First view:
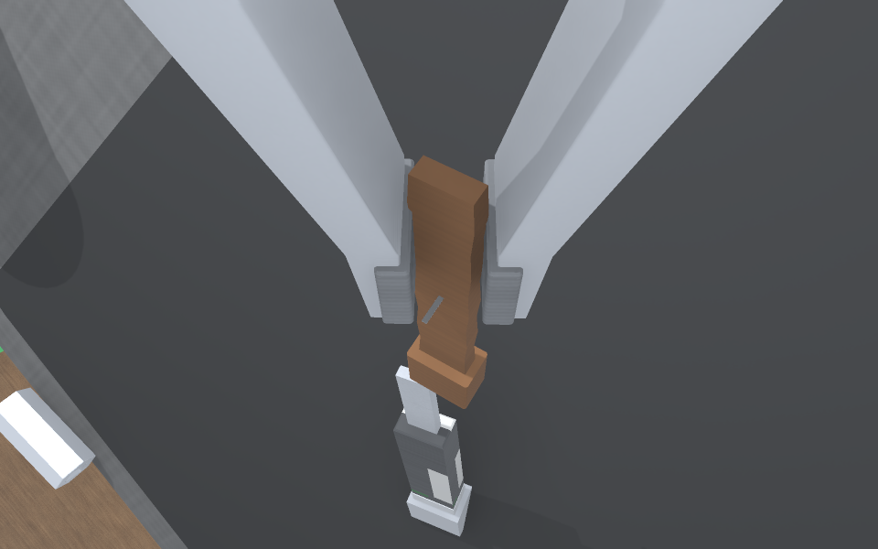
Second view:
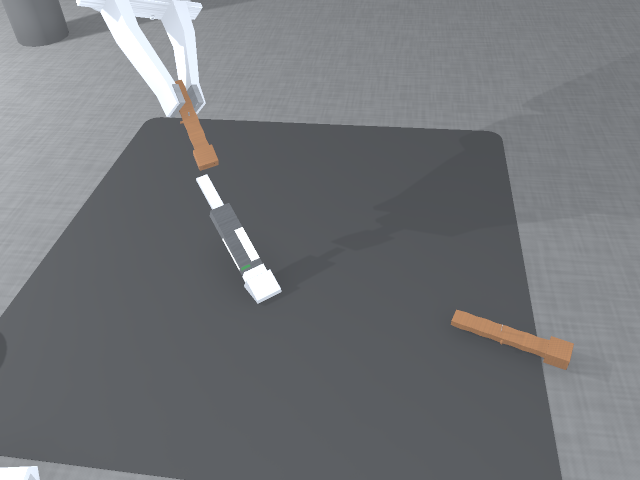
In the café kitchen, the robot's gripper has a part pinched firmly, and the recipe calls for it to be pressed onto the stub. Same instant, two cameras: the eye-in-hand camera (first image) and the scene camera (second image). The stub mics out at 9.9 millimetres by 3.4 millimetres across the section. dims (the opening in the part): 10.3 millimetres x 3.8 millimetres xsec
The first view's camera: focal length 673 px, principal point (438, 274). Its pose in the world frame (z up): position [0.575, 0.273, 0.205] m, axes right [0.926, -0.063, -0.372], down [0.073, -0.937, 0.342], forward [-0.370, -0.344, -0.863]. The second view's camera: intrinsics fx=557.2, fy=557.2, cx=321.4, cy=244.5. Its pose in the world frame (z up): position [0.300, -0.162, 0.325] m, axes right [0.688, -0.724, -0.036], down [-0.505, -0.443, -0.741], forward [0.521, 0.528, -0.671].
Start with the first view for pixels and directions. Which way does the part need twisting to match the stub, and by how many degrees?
Counterclockwise, 8.2°

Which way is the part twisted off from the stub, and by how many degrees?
Clockwise, 8.2°

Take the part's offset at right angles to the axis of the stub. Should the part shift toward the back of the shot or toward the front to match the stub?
Toward the back

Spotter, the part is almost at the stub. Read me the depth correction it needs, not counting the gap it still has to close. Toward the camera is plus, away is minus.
-6.0 mm

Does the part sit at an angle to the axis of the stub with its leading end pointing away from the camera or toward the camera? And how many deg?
Away, 6.4°

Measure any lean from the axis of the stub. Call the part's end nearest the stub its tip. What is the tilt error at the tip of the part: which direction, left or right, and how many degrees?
Left, 2.6°

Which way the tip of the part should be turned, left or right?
It should be turned to the right.

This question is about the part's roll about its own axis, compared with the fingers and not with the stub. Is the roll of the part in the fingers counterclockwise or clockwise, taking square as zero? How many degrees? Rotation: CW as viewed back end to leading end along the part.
Clockwise, 30.3°
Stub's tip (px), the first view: (414, 375)
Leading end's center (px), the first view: (446, 377)
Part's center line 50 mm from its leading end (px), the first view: (447, 282)
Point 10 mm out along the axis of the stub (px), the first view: (410, 358)
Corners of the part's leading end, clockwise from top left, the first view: (429, 346), (485, 377), (465, 410), (408, 378)
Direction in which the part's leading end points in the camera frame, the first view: [0.01, 0.51, 0.86]
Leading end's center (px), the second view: (209, 165)
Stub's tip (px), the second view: (201, 177)
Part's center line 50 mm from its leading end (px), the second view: (188, 114)
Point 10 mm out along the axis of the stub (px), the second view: (196, 167)
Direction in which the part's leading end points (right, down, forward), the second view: [0.39, 0.90, -0.17]
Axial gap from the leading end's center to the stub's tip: 7.1 mm
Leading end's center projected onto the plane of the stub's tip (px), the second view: (212, 172)
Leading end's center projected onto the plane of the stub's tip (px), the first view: (448, 390)
